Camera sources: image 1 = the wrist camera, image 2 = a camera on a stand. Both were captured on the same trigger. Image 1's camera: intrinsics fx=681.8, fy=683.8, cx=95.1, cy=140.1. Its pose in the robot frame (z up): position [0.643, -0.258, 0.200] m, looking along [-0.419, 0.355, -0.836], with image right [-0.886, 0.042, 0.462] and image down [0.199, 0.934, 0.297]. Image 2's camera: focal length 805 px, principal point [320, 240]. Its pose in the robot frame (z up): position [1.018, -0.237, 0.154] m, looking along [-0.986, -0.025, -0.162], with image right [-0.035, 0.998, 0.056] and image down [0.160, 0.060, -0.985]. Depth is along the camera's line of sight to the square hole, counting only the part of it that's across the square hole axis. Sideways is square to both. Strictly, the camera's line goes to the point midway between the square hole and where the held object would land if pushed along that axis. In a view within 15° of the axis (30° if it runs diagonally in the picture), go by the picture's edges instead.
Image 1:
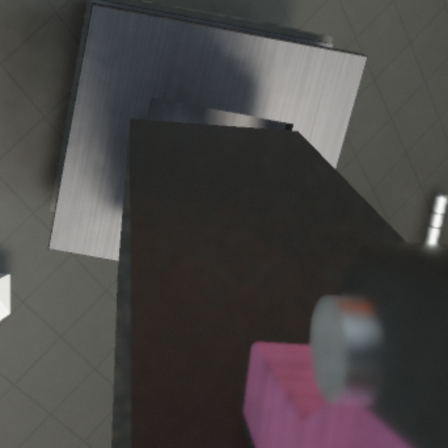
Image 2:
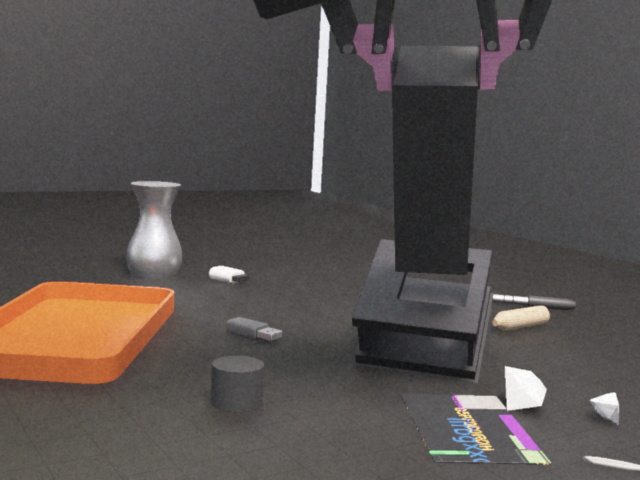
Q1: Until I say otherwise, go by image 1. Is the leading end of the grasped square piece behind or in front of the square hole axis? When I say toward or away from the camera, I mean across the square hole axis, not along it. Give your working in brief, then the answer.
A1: Image 1: leading end at [204, 202], square hole at [206, 179]
Image 2: leading end at [432, 251], square hole at [436, 280]
Let g be the gap along the axis, d the offset away from image 1's camera, and s the offset to the right in image 1
s ≈ -3.0 mm
In image 1 it looks 4.8 mm out along the axis: 0.33 g + 0.94 d + 0.02 s = 4.8
In image 2 it looks 16.9 mm out along the axis: 0.76 g + 0.29 d + 0.58 s = 16.9
Solving: g = 26.0 mm, d = -4.0 mm
Answer: in front
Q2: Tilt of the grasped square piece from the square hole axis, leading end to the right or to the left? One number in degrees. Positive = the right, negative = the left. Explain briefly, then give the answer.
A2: Leading end at [204, 202]
50 mm back along its center line: [233, 298]
If it were straight, that would be at [243, 293]
The difference has a component of 10.8 px to the left
At about 5.59 px/mm, that's 10.8 / 5.59 = 1.9 mm
Its back end leans asin(1.9 / 50) = 2° that way, so its leading end points to the right
Answer: +2
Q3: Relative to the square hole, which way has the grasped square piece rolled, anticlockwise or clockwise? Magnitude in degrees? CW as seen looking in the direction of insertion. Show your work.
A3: Across its leading end, its midline runs from [128, 196] to [280, 208]
Matched to the square hole, that would run from [129, 188] to [278, 216]
So it's rolled about 7° anticlockwise
Answer: 7 deg anticlockwise
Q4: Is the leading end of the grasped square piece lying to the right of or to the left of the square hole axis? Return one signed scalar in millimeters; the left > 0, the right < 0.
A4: +3.0
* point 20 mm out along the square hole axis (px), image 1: [217, 202]
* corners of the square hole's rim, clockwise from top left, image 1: [150, 97], [293, 124], [258, 257], [122, 233]
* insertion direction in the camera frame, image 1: [0.01, -0.24, 0.97]
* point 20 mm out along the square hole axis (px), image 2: [436, 255]
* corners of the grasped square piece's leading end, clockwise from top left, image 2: [402, 230], [466, 233], [465, 275], [397, 271]
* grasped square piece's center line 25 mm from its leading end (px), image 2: [433, 218]
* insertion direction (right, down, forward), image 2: [0.09, 0.80, 0.60]
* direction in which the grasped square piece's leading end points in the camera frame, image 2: [0.07, 0.78, 0.63]
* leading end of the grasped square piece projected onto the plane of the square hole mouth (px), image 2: [432, 285]
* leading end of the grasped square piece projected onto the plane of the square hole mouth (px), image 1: [191, 172]
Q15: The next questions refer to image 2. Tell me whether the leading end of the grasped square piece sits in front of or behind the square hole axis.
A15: in front
